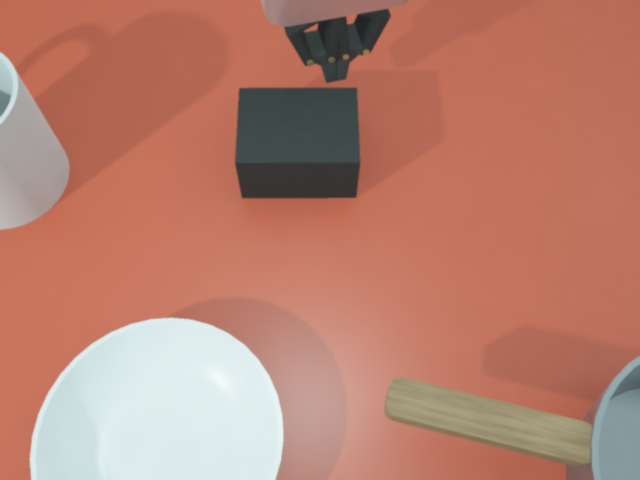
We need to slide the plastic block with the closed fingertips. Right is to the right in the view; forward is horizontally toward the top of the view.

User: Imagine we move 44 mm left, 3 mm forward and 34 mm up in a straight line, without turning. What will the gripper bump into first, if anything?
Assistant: Nothing
